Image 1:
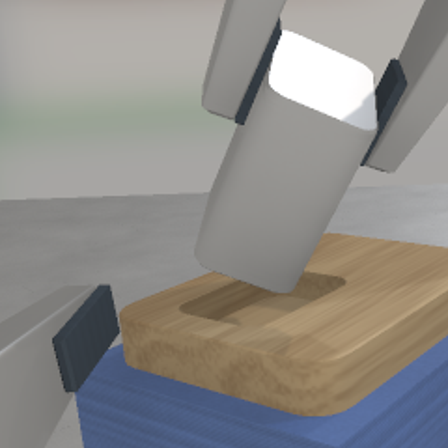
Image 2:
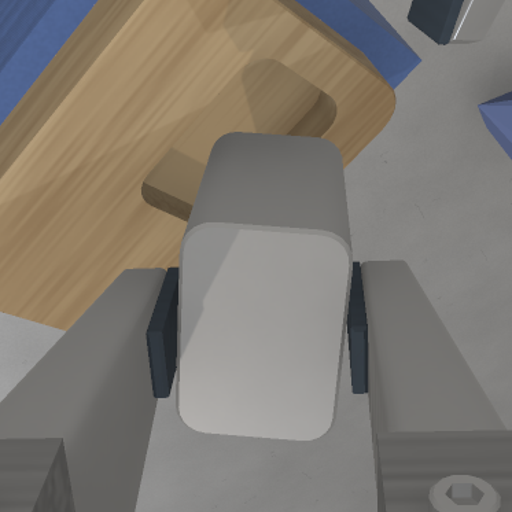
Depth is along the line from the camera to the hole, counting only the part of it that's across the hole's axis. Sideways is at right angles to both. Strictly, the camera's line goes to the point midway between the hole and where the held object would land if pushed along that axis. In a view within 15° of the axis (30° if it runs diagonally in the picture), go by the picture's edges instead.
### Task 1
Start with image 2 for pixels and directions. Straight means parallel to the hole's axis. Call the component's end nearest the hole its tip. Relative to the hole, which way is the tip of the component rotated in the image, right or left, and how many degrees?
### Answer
Right, 12.4 degrees
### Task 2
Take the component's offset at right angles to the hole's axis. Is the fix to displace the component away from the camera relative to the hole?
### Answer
No
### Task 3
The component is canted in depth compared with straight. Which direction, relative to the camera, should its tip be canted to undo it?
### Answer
Toward the camera
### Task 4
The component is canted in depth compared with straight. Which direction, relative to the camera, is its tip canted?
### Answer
Away from the camera
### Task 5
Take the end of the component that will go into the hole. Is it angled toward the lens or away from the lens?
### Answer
Away from the lens
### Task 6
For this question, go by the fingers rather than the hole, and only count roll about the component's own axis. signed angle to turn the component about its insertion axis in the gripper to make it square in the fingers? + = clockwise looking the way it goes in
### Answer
-6.7°
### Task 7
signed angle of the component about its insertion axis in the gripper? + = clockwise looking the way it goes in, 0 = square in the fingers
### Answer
+6.7°
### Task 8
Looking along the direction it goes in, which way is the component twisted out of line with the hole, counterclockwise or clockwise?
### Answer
It's twisted 37.8° counterclockwise out of line.
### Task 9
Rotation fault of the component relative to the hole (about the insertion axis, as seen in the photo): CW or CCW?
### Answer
CCW
